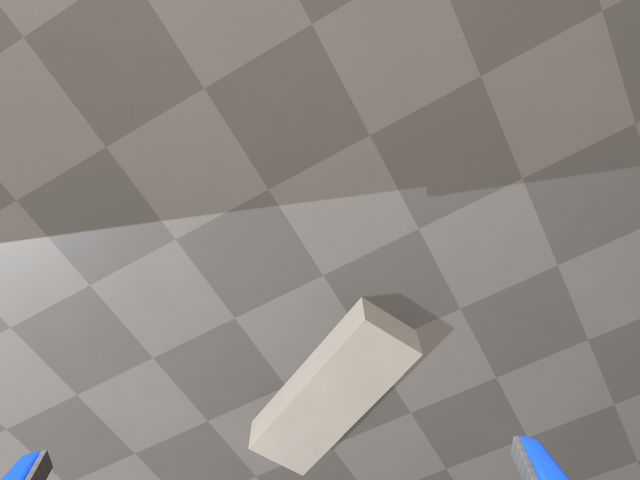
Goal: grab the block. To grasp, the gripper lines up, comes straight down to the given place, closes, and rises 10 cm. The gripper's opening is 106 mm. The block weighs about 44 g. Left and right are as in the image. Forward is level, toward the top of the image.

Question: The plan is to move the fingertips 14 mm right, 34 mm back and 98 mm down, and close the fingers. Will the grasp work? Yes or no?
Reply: No

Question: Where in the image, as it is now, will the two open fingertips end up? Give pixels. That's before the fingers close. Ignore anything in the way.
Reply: (203, 328) and (454, 320)
